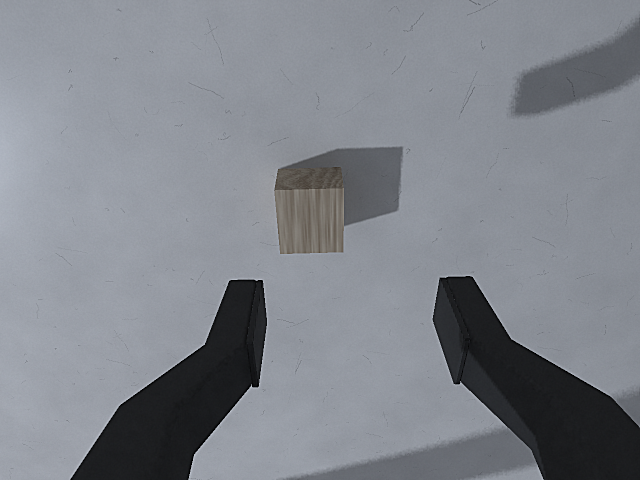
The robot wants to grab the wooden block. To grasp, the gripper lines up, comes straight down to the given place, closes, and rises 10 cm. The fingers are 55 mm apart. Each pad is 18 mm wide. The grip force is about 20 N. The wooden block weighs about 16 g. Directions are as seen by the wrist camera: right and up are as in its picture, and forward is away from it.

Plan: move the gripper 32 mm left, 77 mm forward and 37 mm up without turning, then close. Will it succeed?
No
